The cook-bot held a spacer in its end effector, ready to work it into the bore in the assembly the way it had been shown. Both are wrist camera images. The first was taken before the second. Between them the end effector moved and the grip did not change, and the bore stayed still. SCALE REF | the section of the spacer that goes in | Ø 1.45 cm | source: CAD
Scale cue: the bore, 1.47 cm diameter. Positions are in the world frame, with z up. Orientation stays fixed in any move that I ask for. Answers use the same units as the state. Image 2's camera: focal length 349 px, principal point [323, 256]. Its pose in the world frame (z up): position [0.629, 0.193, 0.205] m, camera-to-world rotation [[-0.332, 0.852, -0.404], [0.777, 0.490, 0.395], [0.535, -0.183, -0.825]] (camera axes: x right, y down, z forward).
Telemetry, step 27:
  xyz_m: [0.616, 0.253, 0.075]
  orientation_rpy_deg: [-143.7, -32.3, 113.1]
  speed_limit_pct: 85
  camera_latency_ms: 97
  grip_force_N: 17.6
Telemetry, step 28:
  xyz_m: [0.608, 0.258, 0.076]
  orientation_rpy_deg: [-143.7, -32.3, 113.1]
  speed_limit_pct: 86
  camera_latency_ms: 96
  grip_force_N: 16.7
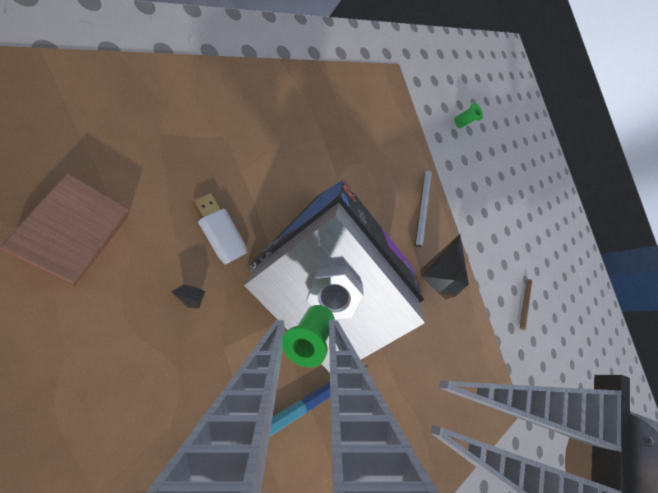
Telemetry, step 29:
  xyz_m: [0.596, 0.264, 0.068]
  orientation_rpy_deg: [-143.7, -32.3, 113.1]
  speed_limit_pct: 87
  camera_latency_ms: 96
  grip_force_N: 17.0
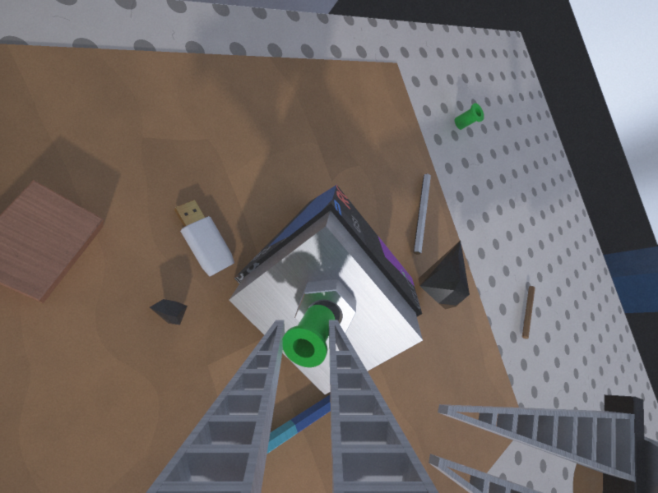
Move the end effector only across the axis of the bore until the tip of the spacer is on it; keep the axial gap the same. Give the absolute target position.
[0.596, 0.266, 0.069]
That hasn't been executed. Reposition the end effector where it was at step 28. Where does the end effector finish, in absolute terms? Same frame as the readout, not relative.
[0.608, 0.258, 0.076]
